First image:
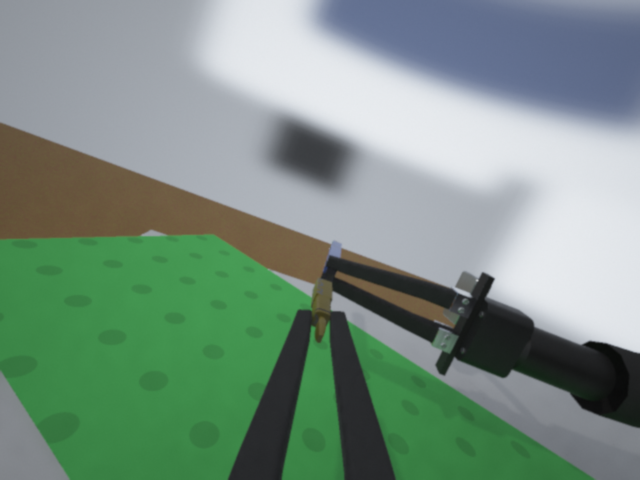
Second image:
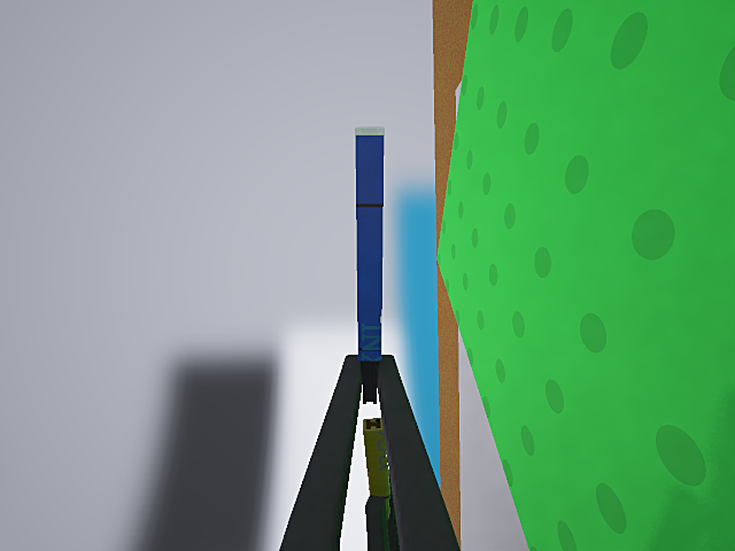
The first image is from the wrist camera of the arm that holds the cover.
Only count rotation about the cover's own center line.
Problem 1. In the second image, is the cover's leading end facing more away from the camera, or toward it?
toward
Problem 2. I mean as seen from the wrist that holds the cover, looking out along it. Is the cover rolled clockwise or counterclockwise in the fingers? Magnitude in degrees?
clockwise, 18.8 deg
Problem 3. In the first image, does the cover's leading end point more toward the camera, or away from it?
away
